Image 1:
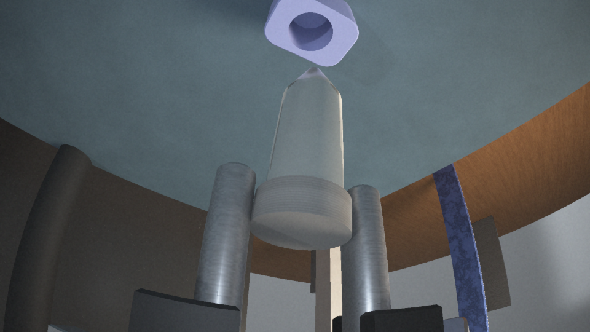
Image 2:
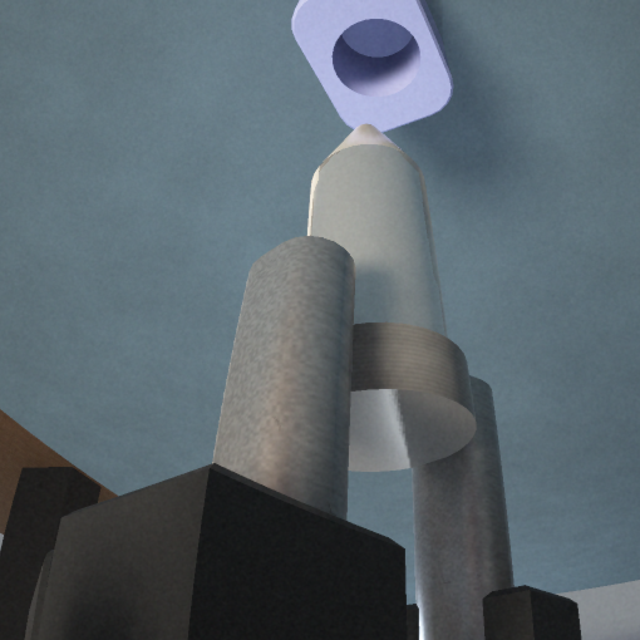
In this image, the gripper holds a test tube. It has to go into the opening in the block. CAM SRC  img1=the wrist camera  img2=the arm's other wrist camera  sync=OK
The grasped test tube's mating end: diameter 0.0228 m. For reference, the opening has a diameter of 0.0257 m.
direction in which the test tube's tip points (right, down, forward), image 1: [0.10, -0.81, 0.58]
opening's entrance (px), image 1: (310, 32)
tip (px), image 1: (314, 72)
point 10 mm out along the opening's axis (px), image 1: (310, 40)
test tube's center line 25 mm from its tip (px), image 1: (311, 109)

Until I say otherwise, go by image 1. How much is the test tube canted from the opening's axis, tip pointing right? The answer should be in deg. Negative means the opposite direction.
4

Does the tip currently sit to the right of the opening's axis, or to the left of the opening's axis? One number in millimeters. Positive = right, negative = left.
1
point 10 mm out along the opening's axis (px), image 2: (376, 72)
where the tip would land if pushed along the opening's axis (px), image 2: (369, 61)
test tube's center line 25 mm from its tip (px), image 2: (368, 205)
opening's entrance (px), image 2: (376, 58)
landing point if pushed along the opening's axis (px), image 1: (312, 29)

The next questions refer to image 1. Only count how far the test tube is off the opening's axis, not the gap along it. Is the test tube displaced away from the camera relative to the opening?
No
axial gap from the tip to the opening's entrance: 43 mm
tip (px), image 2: (366, 134)

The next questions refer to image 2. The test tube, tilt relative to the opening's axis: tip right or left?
left

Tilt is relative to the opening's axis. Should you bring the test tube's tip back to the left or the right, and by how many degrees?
The right, 3°
